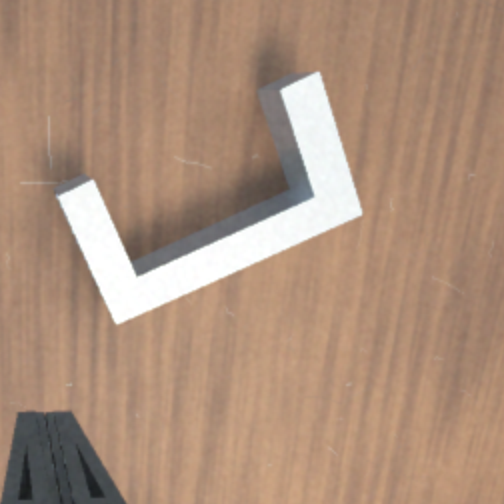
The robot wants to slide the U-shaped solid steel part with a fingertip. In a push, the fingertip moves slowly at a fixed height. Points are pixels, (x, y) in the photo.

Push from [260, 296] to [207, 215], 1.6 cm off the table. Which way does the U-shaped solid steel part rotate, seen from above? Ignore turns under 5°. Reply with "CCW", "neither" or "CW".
neither
